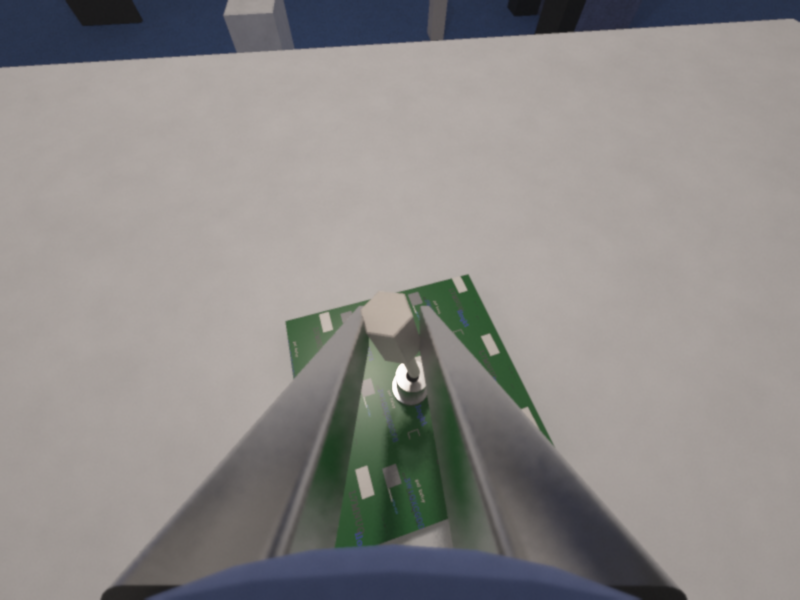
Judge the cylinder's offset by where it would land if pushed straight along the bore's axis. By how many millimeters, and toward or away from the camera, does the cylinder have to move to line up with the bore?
2 mm away from the camera.
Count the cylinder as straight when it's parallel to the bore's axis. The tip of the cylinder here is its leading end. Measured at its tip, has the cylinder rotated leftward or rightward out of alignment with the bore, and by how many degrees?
Rightward, 11°
